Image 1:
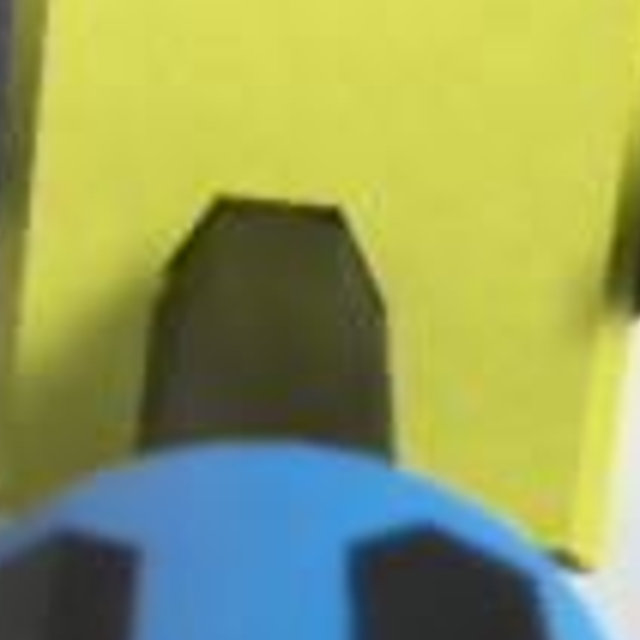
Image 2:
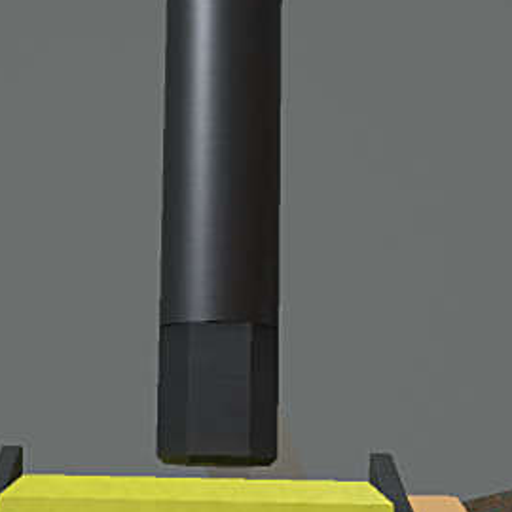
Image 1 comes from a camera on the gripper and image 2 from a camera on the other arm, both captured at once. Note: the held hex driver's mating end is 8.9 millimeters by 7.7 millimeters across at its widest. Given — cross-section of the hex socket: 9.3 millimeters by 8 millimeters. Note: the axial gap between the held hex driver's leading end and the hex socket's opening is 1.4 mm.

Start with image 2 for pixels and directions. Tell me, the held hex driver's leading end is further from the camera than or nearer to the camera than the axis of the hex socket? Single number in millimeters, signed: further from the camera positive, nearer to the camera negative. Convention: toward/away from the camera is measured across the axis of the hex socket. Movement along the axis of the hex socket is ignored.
0

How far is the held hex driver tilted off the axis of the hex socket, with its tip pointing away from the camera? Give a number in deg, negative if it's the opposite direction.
0

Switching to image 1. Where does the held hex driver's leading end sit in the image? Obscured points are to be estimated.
(269, 311)

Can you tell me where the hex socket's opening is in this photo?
(267, 301)

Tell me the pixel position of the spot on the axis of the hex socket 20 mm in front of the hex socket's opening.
(263, 479)

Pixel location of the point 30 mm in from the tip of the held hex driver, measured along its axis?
(263, 600)

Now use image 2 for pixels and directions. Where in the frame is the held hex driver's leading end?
(216, 465)

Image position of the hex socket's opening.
(217, 484)

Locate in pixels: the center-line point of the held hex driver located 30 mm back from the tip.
(223, 69)

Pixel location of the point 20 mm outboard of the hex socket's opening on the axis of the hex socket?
(221, 216)

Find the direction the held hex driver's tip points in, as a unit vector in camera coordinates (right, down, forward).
[-0.02, 0.99, -0.15]

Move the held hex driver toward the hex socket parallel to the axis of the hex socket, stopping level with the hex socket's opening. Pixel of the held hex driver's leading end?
(216, 484)

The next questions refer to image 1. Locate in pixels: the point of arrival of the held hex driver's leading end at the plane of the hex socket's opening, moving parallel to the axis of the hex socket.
(270, 299)
